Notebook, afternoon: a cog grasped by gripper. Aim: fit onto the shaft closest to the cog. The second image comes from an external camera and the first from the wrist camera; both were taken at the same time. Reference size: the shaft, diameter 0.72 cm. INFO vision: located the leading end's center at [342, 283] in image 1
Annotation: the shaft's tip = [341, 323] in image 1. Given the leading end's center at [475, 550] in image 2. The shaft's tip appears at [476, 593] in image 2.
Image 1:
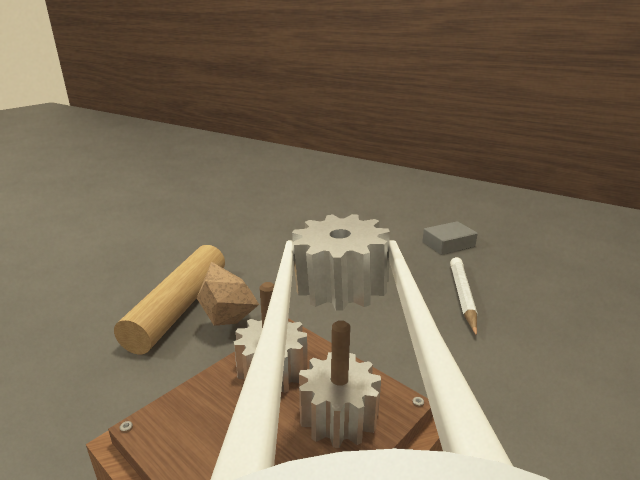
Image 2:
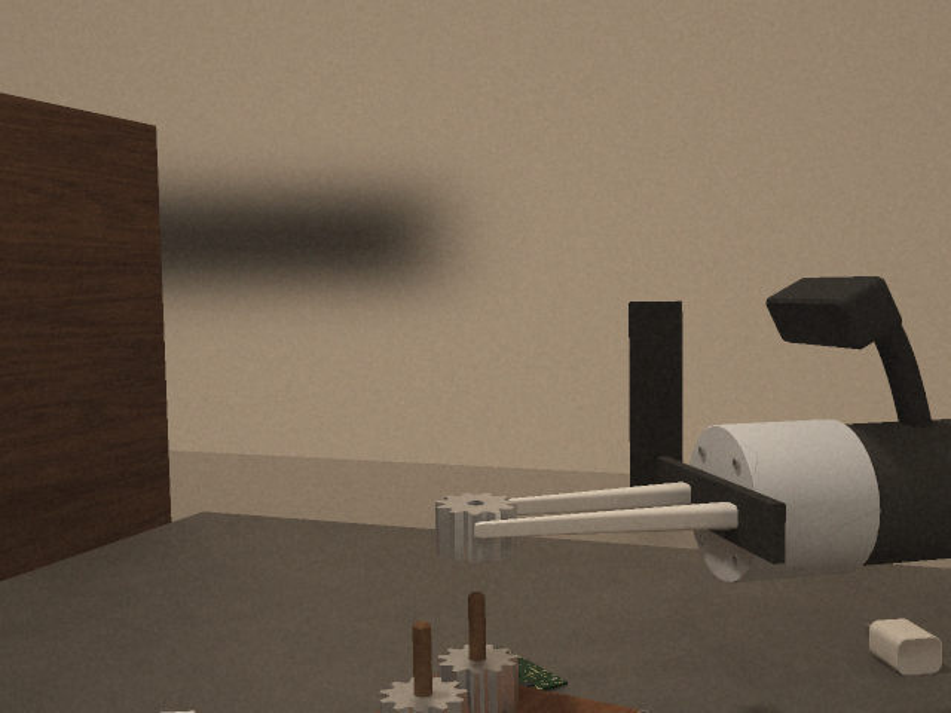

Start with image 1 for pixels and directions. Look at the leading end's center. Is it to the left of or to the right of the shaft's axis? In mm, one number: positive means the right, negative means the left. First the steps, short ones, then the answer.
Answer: Leading end at [342, 283], shaft at [341, 323]
Gap along the axis ≈ 18.5 mm
Pushed straight on, it lands at [341, 324]
Its miss has a component of 0.2 px to the left
Scale that way ≈ 2.59 px/mm
Offset = 0.2 / 2.59 = 0.1 mm
=> -0.1

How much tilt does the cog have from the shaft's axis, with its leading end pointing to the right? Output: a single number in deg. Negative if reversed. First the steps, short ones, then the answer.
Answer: Leading end at [342, 283]
20 mm back along its center line: [340, 234]
If it were straight, that would be at [343, 234]
The difference has a component of 3.4 px to the left
At about 2.87 px/mm, that's 3.4 / 2.87 = 1.2 mm
Its upper end leans asin(1.2 / 20) = 3° that way, so its leading end points to the right
=> 3

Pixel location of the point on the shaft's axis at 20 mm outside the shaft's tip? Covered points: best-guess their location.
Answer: [342, 279]

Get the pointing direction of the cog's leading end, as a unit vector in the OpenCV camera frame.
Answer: [0.06, 0.89, 0.46]

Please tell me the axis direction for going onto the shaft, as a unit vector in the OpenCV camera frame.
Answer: [0.00, 0.89, 0.45]

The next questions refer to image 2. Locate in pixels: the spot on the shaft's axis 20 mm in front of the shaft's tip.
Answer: [475, 546]

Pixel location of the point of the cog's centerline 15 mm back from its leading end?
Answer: [475, 515]

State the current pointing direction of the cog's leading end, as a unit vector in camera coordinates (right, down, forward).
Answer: [0.00, 0.99, 0.13]

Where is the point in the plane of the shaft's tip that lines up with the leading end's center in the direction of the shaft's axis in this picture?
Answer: [476, 593]
